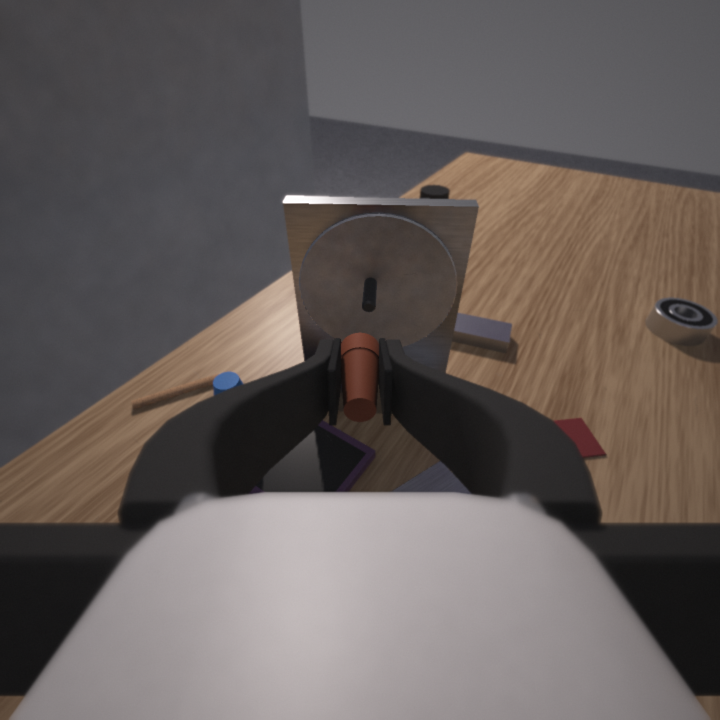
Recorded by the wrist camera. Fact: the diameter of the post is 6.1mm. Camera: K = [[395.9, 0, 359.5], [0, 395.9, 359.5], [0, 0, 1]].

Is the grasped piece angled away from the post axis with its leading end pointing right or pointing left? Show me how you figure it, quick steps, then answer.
Leading end at [359, 349]
30 mm back along its center line: [359, 402]
If it were straight, that would be at [354, 410]
The difference has a component of 5.1 px right
At about 3.12 px/mm, that's 5.1 / 3.12 = 1.6 mm
Its rear end leans asin(1.6 / 30) = 3° that way, so its leading end points left
=> left
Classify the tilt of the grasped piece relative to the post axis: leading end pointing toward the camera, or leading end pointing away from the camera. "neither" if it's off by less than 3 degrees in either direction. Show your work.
If it were straight, the grasped piece would be seen about 41° from end-on
It's seen about 35° from end-on
Its rear end leans 41 - 35 = 6° toward the camera, so its leading end points away from the camera
=> away
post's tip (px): [368, 307]
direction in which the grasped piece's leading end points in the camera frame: [0.00, -0.59, 0.81]
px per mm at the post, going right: 2.3
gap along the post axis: 27.5 mm
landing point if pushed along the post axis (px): [363, 307]
